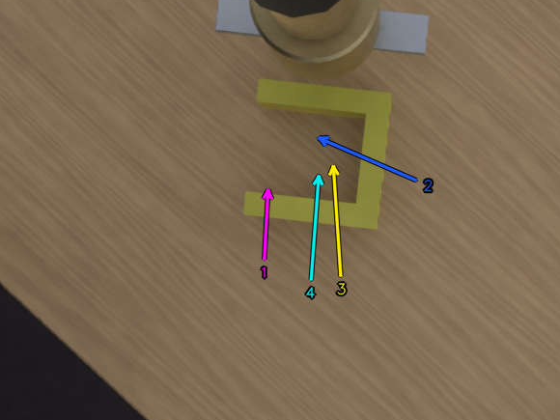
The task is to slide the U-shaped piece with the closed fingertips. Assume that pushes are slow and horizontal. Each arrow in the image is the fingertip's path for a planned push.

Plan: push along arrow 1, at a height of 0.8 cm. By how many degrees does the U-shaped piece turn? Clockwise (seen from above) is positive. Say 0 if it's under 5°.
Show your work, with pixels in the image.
The push goes from [264, 258] to [268, 190].
In the image, it goes mostly up.
The center of mass is at [333, 157].
The push's line passes left of the center of mass.
Pushing up, left of the center of mass, turns it clockwise.
Answer: 12
